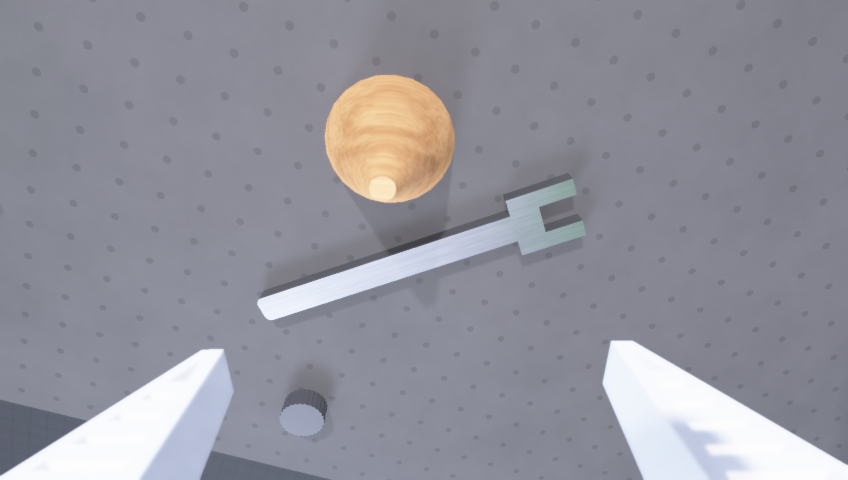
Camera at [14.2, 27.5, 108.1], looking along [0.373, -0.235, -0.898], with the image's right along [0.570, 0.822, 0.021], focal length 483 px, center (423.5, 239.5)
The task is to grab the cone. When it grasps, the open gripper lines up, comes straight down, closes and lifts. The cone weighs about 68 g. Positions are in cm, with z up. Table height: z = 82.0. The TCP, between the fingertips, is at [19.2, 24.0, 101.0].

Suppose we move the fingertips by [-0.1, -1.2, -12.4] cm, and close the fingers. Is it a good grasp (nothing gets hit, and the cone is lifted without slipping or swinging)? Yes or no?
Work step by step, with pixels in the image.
Open fingertips: [307, 180] and [474, 178]
Their height above the table: 6.6 cm
Way in: clear.
The fingers overlap it by 0.8 cm from their tips.
Width at the pads: 1.7 cm
Once gripped, the pads press on it about 20° from head-on.
Weight: about 68 g
Center of mass: [388, 153], 0.1 cm horizontally from the middle of where it's gripped
The pads can hold that.
Answer: Yes

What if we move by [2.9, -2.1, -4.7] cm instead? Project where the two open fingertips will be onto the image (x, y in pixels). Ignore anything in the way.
[300, 357] and [531, 352]

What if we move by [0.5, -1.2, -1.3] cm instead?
[224, 369] and [545, 362]

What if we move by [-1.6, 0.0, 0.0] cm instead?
[164, 314] and [568, 306]

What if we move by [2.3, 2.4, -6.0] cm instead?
[408, 246] and [640, 242]

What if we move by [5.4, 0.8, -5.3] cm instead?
[422, 354] and [640, 349]
